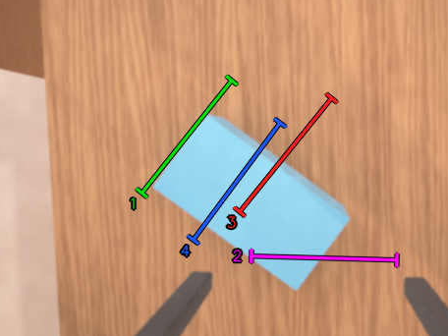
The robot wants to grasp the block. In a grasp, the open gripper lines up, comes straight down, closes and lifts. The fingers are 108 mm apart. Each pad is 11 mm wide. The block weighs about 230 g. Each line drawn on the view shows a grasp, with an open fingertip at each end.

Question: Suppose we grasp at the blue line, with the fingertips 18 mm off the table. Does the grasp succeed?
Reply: Yes.
